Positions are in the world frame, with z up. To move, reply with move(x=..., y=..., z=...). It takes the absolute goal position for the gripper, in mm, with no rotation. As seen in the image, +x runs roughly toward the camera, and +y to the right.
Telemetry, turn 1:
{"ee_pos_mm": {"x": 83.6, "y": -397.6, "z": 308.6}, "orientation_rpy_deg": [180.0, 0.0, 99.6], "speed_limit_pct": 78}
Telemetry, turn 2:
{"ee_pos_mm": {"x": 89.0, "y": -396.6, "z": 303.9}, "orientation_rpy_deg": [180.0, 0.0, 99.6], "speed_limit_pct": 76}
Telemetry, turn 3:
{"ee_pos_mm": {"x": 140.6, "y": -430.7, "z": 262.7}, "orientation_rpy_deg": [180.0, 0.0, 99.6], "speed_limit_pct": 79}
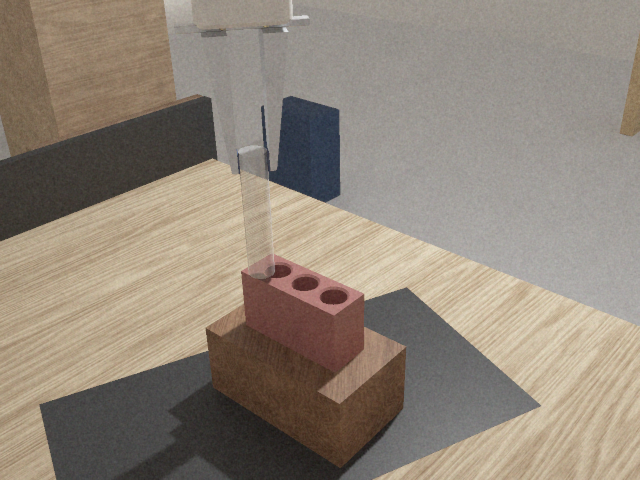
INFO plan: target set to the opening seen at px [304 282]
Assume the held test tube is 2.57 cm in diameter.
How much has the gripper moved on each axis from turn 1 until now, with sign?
{"x": 57.0, "y": -33.1, "z": -45.9}
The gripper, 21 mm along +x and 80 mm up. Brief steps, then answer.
Now at {"x": 140.6, "y": -430.7, "z": 262.7}
Move by {"x": 21.0, "y": 0.0, "z": 80.0}
x: 140.6 + 21.0 = 161.6
y: -430.7 + 0.0 = -430.7
z: 262.7 + 80.0 = 342.7
Final answer: move(x=161.6, y=-430.7, z=342.7)
